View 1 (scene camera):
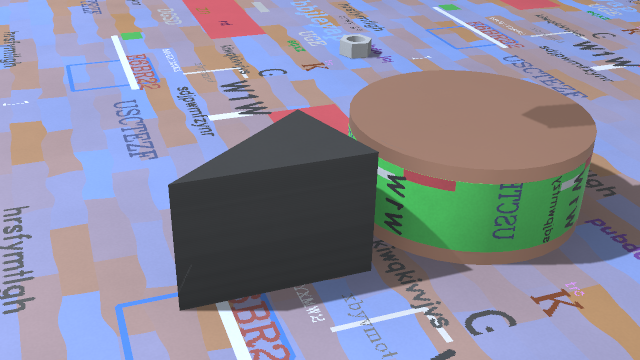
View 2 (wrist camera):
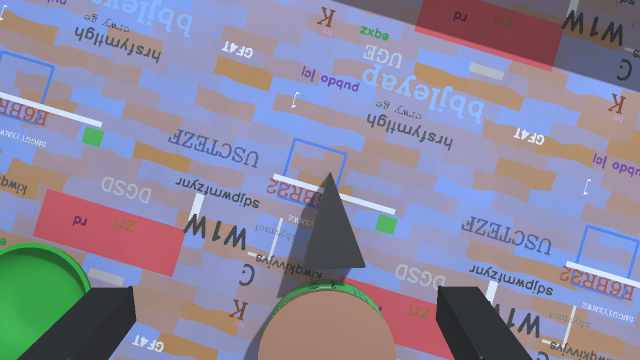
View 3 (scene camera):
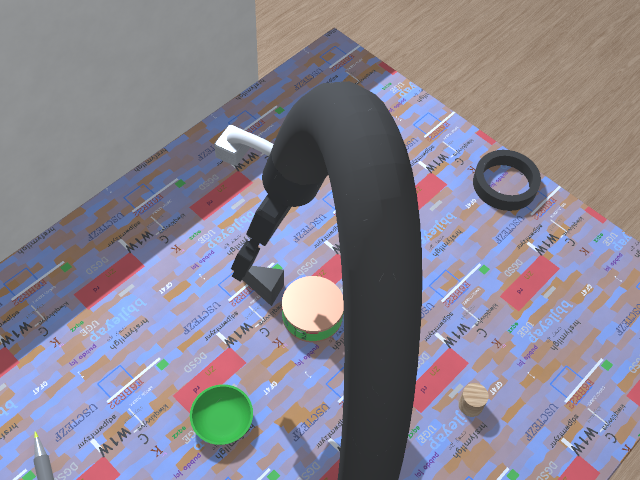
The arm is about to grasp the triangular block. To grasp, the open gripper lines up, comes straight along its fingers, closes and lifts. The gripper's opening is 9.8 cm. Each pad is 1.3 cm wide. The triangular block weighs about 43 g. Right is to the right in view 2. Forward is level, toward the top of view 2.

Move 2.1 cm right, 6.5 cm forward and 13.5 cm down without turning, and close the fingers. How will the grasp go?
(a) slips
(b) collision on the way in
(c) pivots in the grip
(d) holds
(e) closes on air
e

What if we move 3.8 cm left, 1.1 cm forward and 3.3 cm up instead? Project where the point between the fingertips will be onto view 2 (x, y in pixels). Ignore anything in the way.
(121, 294)

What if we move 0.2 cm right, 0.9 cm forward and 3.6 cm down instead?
(297, 258)
